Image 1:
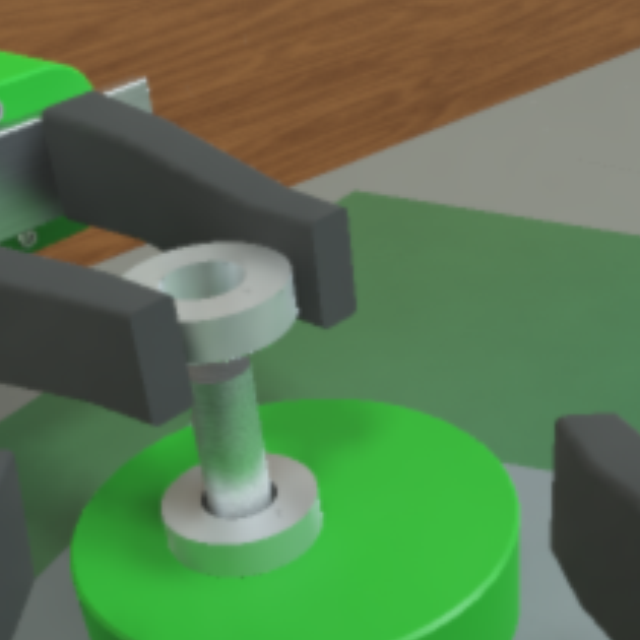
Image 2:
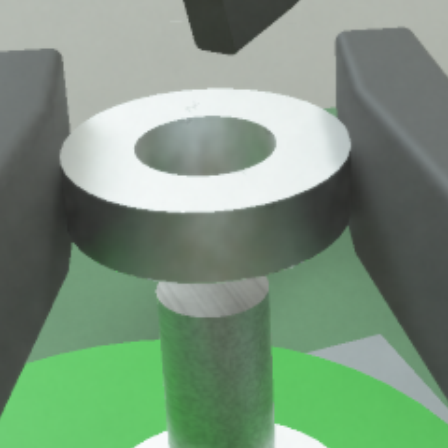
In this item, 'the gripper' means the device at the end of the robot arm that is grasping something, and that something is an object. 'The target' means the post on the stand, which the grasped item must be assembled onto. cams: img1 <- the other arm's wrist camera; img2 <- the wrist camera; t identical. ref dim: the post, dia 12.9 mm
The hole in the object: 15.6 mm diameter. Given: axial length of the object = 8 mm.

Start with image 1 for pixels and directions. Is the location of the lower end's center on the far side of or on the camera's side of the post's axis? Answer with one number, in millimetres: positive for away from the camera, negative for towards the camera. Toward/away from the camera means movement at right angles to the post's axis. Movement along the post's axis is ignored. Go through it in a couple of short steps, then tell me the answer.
Image 1: lower end at (209, 322), post at (215, 366)
Image 2: lower end at (209, 212), post at (212, 287)
Let g be the gap along the axis, d the offset away from image 1's camera, and s the offset to the right in image 1
s ≈ 0.3 mm
In image 1 it looks 7.9 mm out along the axis: 0.88 g + 0.47 d = 7.9
In image 2 it looks 8.3 mm out along the axis: 0.86 g - 0.41 d + 0.31 s = 8.3
Solving: g = 9.3 mm, d = -0.6 mm
So: -0.6
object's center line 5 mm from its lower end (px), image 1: (205, 297)
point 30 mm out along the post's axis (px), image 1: (188, 211)
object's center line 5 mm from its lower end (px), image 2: (206, 172)
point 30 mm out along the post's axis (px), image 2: (197, 39)
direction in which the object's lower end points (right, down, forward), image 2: [0.04, 0.91, 0.42]
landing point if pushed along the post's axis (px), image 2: (213, 284)
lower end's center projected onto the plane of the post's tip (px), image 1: (217, 367)
